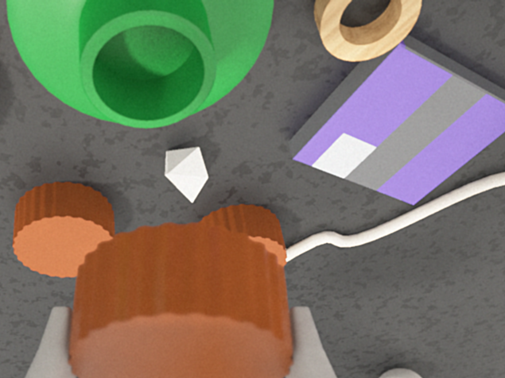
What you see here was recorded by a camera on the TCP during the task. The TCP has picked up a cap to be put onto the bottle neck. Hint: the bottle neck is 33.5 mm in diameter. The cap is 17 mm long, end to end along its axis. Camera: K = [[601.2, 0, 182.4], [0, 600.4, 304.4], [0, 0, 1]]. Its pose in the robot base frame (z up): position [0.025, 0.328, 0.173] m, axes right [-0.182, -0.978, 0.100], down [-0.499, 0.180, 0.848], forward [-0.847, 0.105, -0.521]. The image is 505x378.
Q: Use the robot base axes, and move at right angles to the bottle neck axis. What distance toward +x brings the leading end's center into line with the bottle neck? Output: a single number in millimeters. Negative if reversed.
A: +2
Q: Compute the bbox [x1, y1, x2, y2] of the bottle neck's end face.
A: [82, 15, 214, 127]
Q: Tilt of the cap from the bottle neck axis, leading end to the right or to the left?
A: Right
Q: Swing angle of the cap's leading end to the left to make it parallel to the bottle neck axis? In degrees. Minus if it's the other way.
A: +6
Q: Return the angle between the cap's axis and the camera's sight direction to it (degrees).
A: 58
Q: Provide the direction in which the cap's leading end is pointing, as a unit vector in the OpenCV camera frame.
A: [0.00, -0.86, 0.50]
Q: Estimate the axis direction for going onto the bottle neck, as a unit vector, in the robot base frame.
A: [0.00, 0.00, -1.00]
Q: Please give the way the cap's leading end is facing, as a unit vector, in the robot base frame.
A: [0.00, -0.10, -0.99]
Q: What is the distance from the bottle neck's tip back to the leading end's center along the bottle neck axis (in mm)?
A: 61
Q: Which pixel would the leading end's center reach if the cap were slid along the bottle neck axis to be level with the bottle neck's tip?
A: [156, 81]
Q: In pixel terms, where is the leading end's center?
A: [180, 286]
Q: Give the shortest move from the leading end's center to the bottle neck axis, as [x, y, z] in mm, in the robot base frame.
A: [1.9, 1.5, 0.0]
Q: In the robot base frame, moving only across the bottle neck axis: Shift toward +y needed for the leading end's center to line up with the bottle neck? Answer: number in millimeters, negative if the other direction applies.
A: +2
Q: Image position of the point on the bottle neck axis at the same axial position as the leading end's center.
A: [171, 282]
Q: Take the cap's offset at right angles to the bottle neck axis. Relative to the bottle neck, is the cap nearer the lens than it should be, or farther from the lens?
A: Farther
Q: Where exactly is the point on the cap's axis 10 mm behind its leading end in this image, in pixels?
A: [180, 332]
